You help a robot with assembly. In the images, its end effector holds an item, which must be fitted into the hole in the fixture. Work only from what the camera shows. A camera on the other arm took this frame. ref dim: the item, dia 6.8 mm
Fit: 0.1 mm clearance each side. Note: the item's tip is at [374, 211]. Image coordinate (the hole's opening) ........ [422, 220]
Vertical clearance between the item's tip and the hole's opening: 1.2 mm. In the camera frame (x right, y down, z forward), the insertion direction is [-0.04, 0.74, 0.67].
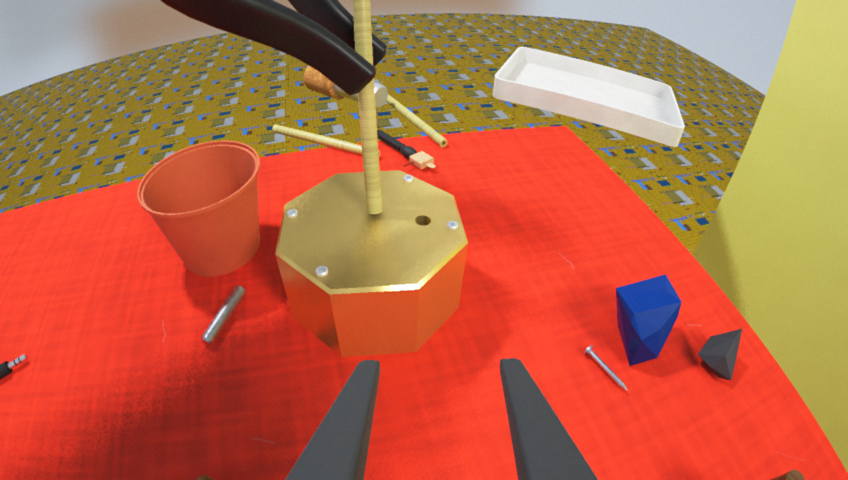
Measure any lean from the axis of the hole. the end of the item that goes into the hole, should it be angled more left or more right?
left
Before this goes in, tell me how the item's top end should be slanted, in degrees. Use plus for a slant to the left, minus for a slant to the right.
-3°
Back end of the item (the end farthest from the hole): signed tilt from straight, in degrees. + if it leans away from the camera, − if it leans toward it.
17°
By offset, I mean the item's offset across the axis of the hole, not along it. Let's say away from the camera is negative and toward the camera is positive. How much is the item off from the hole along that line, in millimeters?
-5.1 mm
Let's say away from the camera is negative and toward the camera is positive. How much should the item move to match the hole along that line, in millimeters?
+5.1 mm
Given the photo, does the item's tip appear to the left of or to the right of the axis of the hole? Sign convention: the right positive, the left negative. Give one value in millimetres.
-21.0
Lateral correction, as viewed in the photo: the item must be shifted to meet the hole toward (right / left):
Right
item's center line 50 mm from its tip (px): [366, 96]
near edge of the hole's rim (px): [423, 225]
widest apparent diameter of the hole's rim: 16 px
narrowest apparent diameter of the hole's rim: 10 px
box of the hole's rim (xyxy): [414, 215, 431, 225]
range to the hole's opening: 18.8 cm
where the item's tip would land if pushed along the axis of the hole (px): [374, 213]
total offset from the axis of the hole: 21.6 mm
